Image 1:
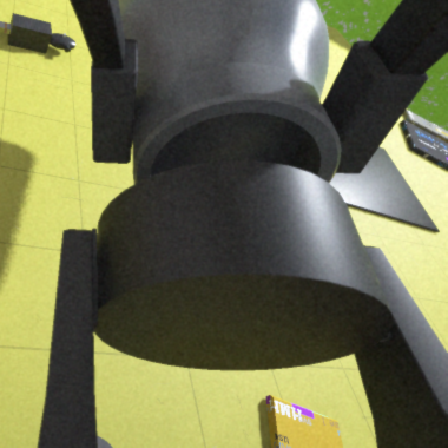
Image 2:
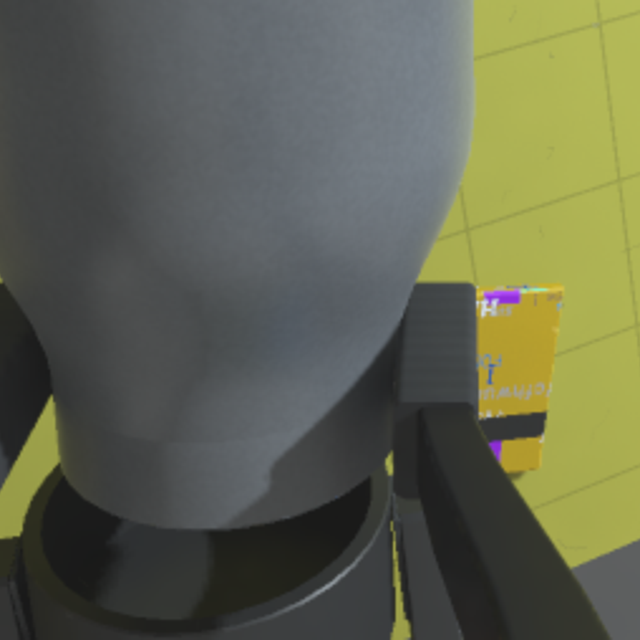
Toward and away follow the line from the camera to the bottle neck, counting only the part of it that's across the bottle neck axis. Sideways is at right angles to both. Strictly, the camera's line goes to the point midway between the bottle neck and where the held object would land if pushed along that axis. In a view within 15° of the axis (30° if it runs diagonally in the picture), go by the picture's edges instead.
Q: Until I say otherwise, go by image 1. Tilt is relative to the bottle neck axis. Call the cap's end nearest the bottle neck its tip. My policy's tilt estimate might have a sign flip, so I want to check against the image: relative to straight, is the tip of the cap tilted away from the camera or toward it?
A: The tip is tilted toward the camera.
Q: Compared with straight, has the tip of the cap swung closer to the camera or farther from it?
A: closer
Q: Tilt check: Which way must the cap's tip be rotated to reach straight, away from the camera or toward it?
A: The tip must be rotated 5° away from the camera.
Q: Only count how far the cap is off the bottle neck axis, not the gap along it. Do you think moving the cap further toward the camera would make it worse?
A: No
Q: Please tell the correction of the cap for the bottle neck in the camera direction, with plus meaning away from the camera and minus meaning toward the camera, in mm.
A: -3 mm
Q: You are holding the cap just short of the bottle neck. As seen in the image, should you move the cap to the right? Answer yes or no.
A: Yes
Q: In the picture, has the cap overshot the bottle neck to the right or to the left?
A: It has overshot to the left.
